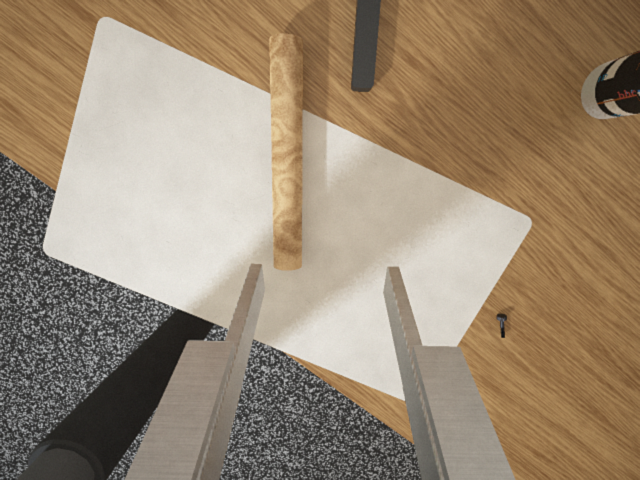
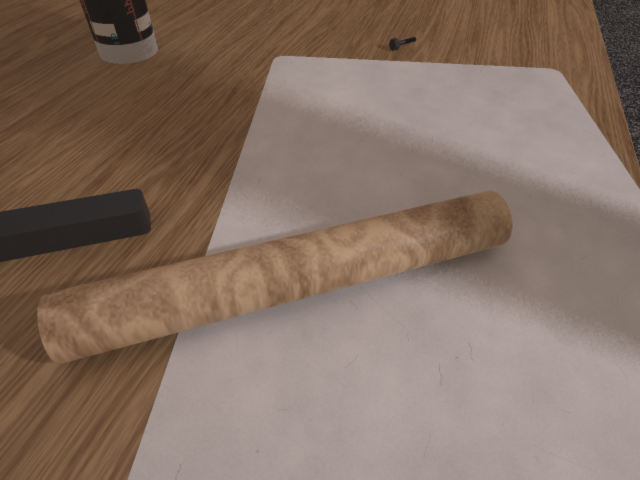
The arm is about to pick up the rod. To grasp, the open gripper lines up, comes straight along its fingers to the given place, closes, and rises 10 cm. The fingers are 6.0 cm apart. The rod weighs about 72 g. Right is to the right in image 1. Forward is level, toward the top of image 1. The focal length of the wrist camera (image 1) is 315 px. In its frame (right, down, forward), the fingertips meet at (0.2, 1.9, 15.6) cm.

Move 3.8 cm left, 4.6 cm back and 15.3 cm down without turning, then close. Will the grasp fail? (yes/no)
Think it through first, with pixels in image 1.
Open fingertips: (257, 267) and (317, 268)
Their height above the table: 0.8 cm
Way in: clear.
The fingers overlap it by 1.3 cm from their tips.
Width at the pads: 2.7 cm
Once gripped, the pads press on it head-on.
Weight: about 72 g
Center of mass: (287, 162)
The pads can hold that.
Answer: no

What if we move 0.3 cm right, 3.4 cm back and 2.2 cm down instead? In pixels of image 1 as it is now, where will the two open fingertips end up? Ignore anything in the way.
(278, 319) and (380, 321)

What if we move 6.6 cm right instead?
(397, 278) and (520, 280)

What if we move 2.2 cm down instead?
(271, 264) and (377, 266)

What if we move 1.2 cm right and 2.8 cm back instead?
(289, 328) and (405, 331)

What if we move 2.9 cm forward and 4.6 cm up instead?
(233, 242) and (414, 245)

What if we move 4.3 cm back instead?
(267, 354) and (380, 357)

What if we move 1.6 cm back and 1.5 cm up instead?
(259, 320) and (388, 323)

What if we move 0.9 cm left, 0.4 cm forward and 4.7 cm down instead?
(264, 245) and (358, 247)
